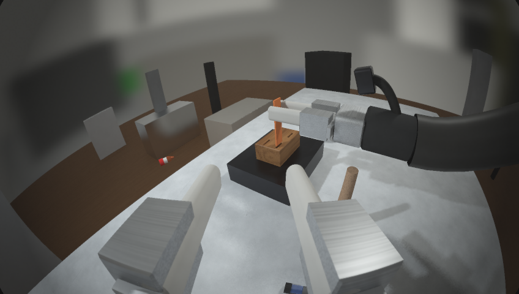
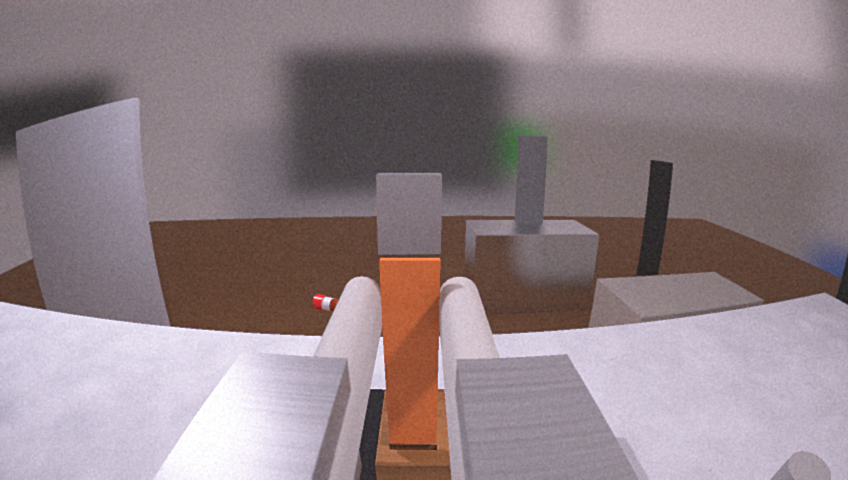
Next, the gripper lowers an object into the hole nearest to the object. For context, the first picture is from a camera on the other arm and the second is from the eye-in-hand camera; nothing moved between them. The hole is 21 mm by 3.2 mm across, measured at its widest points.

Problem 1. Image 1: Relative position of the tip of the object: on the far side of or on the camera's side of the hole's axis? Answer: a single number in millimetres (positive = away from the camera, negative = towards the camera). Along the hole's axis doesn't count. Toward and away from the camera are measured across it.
0

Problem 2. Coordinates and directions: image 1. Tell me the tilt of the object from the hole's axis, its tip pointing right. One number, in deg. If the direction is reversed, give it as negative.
0

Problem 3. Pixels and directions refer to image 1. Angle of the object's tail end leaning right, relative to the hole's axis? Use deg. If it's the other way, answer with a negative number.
0

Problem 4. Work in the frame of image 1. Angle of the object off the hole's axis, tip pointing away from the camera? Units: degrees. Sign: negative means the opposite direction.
0
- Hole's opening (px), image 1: (279, 145)
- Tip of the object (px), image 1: (279, 143)
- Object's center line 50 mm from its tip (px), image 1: (277, 118)
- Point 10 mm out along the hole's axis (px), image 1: (278, 140)
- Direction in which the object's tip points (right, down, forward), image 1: [0.09, 0.85, 0.52]
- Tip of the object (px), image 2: (412, 441)
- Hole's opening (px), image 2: (413, 446)
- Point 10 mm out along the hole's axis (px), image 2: (412, 431)
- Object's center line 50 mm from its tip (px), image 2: (411, 348)
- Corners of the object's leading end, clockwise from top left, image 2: (389, 439), (436, 439), (436, 443), (389, 443)
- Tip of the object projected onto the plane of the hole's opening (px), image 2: (413, 446)
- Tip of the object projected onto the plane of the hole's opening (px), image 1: (279, 145)
